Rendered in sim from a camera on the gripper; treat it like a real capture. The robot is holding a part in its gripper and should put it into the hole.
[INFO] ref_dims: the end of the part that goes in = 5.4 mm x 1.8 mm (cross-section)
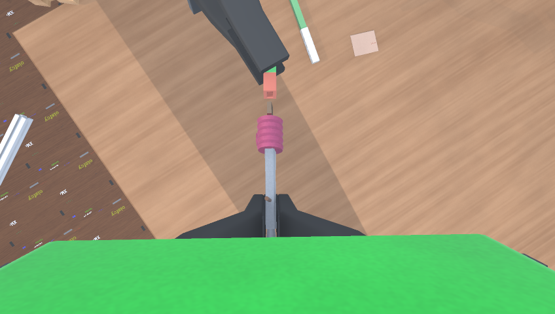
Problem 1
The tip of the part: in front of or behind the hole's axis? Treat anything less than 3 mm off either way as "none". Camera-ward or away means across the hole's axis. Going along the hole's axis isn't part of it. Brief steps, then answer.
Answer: Tip at [269, 103], hole at [269, 94]
Gap along the axis ≈ 8.8 mm
Pushed straight in, it lands at [269, 84]
Its miss has a component of 10.3 px toward the viewer
Scale that way ≈ 0.95 px/mm
Offset = 10.3 / 0.95 = 10.8 mm
Answer: In front
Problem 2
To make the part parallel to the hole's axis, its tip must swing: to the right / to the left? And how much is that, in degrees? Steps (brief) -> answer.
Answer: Tip at [269, 103]
50 mm back along its center line: [271, 225]
If it were straight, that would be at [271, 225]
The difference has a component of 0.0 px to the left
At about 2.59 px/mm, that's 0.0 / 2.59 = 0.0 mm
Its back end leans asin(0.0 / 50) = 0° that way
Answer: 0°
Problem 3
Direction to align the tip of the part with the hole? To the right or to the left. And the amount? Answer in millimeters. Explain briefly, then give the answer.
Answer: Tip at [269, 103], hole at [269, 94]
Gap along the axis ≈ 8.8 mm
Pushed straight in, it lands at [269, 84]
Its miss has a component of 0.1 px to the left
Scale that way ≈ 2.25 px/mm
Offset = 0.1 / 2.25 = 0.0 mm
Answer: 0.0 mm
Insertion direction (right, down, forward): [-0.01, -0.98, 0.21]
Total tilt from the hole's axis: 0°
